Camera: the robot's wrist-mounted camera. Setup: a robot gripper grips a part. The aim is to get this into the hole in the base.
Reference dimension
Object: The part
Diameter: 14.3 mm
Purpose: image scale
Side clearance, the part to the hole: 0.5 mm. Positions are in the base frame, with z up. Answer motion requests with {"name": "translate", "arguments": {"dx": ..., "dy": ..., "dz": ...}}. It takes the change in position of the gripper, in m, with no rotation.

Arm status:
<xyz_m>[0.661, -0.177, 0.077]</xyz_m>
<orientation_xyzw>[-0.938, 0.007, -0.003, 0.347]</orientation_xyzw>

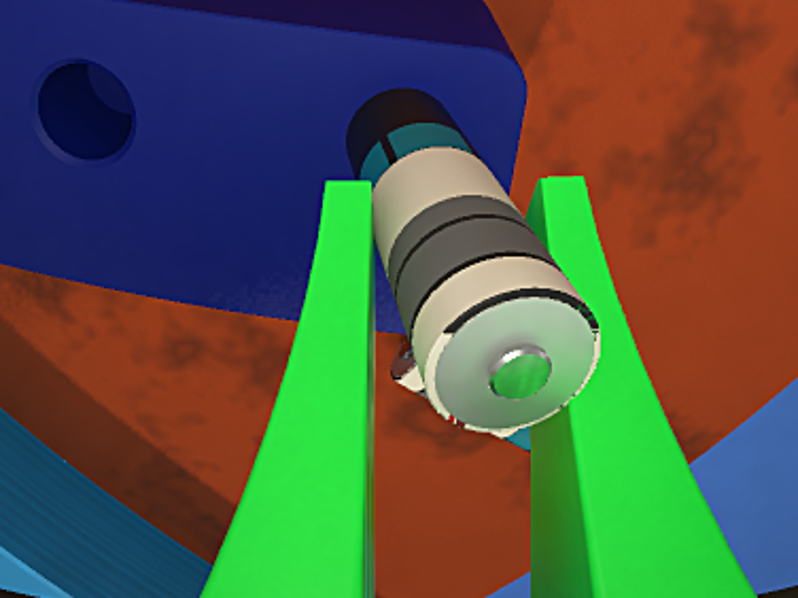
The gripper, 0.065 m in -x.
{"name": "translate", "arguments": {"dx": -0.065, "dy": 0.000, "dz": 0.000}}

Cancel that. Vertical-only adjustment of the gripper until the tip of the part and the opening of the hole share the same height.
{"name": "translate", "arguments": {"dx": 0.000, "dy": 0.000, "dz": -0.008}}
